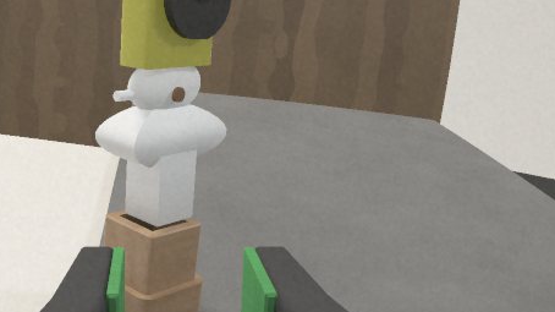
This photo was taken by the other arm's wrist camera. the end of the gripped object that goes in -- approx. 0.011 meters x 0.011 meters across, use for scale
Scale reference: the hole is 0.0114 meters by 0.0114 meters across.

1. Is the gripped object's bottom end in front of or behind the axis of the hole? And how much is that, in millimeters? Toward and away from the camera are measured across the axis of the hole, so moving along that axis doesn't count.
behind, 1 mm
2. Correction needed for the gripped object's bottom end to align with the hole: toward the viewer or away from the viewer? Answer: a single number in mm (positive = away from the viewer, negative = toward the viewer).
-1
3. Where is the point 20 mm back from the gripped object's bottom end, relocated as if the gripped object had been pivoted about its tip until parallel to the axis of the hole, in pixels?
(166, 131)
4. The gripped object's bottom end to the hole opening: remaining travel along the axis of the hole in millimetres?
0 mm
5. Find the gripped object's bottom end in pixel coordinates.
(158, 215)
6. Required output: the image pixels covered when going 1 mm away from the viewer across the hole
1.5
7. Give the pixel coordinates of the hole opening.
(153, 218)
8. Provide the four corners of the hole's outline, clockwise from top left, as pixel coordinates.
(118, 215), (154, 206), (188, 221), (152, 231)
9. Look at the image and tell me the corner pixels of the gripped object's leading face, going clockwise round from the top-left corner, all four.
(126, 213), (159, 205), (190, 217), (157, 226)
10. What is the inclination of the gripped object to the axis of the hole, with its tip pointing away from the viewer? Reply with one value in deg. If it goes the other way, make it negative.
0
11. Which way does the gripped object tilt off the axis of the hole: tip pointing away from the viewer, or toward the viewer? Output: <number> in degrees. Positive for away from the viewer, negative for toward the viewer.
0
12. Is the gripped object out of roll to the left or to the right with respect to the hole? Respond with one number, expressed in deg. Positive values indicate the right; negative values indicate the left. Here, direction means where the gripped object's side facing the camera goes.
-1
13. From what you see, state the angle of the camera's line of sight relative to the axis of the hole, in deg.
70°
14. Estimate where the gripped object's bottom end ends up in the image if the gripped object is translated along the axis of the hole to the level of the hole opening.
(158, 217)
